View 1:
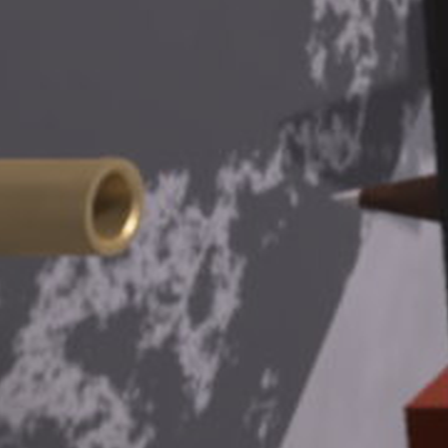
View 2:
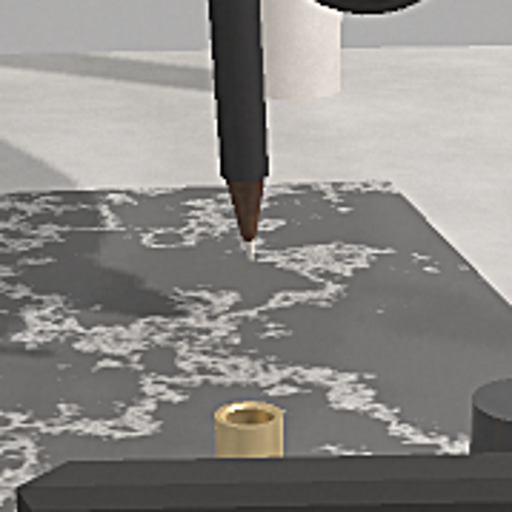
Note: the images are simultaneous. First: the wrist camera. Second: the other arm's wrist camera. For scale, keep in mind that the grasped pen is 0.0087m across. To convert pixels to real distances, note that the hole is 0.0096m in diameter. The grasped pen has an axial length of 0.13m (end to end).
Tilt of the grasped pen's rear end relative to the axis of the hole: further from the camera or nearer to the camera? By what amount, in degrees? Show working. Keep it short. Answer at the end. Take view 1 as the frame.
If it were straight, the grasped pen would be seen about 68° from end-on
It's seen about 71° from end-on
Its rear end leans 71 - 68 = 3° further from the camera, so its leading end points nearer to the camera
Answer: Further, 3 degrees
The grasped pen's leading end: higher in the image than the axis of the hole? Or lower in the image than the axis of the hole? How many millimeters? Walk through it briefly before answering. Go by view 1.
Leading end at (332, 198), hole at (116, 206)
Gap along the axis ≈ 31.4 mm
Pushed straight in, it lands at (113, 199)
Its miss has a component of 6.8 px toward the top of the picture
Scale that way ≈ 7.21 px/mm
Offset = 6.8 / 7.21 = 0.9 mm
Answer: Higher, 0.9 mm
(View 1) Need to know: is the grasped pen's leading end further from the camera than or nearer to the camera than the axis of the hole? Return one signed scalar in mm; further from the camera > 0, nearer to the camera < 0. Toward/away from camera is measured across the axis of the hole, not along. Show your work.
View 1: leading end at (332, 198), hole at (116, 206)
View 2: leading end at (250, 259), hole at (248, 414)
Let g be the gap along the axis, d the offset away from view 1's camera, and s the offset downward in view 1
s ≈ -0.9 mm
In view 1 it looks 26.2 mm out along the axis: 0.85 g + 0.53 d = 26.2
In view 2 it looks 29.0 mm out along the axis: 0.92 g - 0.31 d + 0.23 s = 29.0
Solving: g = 31.4 mm, d = -1.0 mm
Answer: -1.0
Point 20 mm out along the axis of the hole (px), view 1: (254, 205)
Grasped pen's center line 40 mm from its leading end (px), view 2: (236, 34)
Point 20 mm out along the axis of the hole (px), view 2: (245, 318)
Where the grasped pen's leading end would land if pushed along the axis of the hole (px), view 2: (255, 414)
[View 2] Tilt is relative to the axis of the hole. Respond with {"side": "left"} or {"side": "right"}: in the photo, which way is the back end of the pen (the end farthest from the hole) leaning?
{"side": "left"}
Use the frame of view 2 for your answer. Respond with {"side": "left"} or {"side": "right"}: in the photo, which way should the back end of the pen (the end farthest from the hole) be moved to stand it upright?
{"side": "right"}
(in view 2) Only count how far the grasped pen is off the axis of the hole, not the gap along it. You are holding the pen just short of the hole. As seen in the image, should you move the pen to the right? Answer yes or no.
No
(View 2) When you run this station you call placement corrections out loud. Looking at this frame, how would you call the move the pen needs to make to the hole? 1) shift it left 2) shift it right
1
